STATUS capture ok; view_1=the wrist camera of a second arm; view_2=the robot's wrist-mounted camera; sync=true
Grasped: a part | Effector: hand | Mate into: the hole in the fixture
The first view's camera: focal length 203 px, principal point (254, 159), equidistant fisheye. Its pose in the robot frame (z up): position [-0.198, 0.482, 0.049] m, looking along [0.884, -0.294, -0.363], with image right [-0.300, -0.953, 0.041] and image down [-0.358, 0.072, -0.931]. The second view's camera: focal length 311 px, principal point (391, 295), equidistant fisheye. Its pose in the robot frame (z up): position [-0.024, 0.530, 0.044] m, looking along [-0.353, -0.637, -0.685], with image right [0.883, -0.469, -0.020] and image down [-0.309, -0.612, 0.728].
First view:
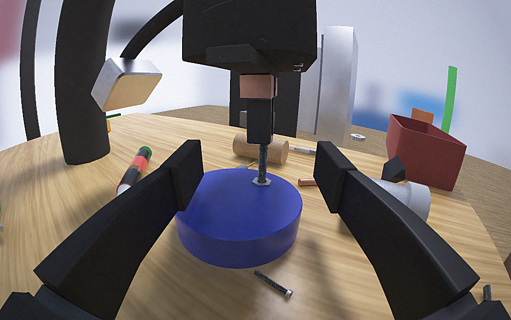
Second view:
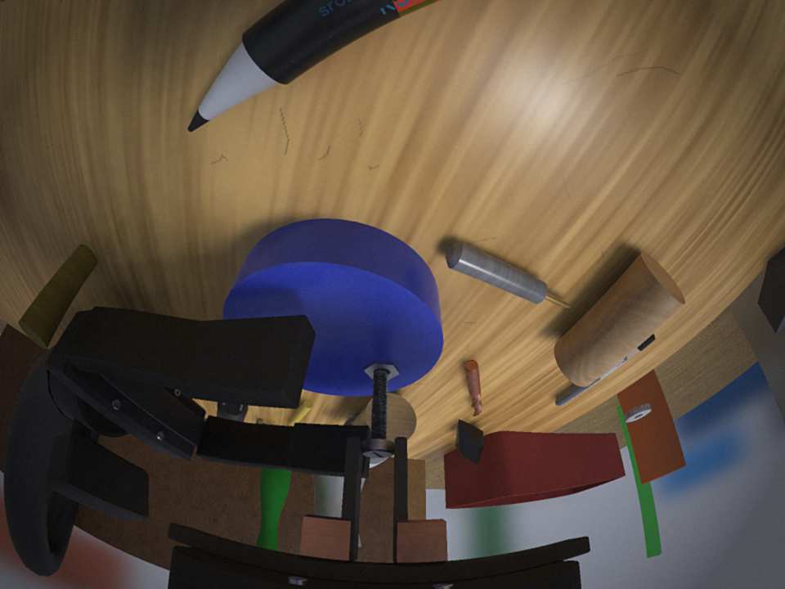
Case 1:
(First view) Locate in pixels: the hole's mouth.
(261, 181)
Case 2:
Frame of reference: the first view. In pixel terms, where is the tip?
(261, 179)
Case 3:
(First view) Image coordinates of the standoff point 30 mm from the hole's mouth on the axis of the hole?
(264, 140)
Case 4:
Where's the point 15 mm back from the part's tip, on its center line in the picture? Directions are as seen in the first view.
(262, 160)
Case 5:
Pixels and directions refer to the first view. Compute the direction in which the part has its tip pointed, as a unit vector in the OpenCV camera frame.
[-0.04, 0.93, 0.36]
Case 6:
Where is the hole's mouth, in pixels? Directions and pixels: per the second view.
(381, 372)
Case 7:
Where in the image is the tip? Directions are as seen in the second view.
(380, 374)
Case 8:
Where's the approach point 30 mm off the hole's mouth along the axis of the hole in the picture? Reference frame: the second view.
(378, 445)
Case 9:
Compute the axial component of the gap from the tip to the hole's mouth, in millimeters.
1
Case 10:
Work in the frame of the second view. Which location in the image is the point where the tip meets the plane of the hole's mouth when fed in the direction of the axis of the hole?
(380, 372)
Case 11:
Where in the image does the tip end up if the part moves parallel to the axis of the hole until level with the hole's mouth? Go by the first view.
(261, 181)
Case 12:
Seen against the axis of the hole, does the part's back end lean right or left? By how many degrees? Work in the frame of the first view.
0°
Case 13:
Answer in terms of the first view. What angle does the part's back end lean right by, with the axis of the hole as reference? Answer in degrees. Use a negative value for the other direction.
0
